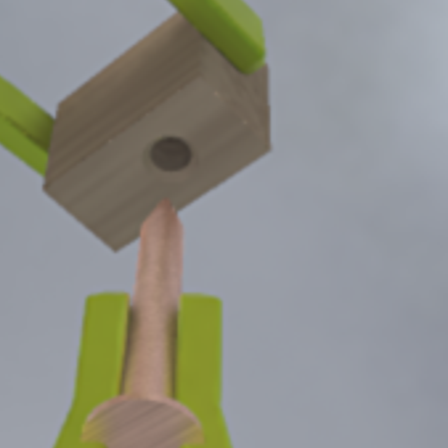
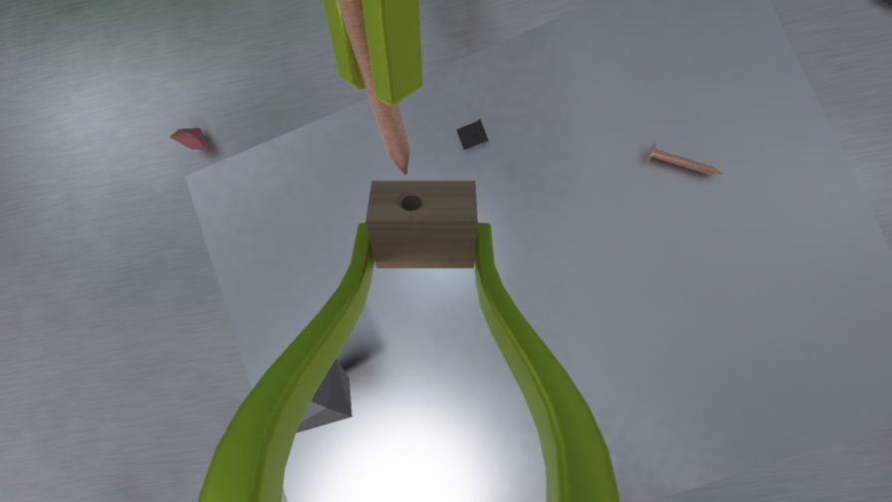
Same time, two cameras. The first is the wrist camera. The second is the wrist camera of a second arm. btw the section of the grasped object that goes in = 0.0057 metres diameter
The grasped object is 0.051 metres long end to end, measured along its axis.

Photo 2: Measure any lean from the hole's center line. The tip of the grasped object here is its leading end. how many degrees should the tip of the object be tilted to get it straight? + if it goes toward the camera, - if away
+7°
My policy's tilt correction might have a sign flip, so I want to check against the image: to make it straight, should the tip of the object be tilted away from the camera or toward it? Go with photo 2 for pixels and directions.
The tip should be tilted toward the camera.
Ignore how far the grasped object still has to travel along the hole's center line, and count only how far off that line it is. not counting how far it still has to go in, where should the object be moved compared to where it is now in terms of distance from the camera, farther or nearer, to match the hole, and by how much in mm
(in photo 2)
farther, 1.0 mm
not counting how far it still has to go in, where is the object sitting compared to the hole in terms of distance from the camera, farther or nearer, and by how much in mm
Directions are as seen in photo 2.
nearer, 1.0 mm
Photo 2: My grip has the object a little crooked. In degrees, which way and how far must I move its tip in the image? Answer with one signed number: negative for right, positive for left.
7°
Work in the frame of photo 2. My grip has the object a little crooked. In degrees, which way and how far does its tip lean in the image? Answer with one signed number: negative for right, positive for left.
-7°
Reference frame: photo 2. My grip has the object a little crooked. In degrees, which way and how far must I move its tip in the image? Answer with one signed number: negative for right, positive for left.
7°
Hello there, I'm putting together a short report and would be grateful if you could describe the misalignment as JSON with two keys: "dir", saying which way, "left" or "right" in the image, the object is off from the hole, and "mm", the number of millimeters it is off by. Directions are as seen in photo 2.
{"dir": "left", "mm": 0.9}
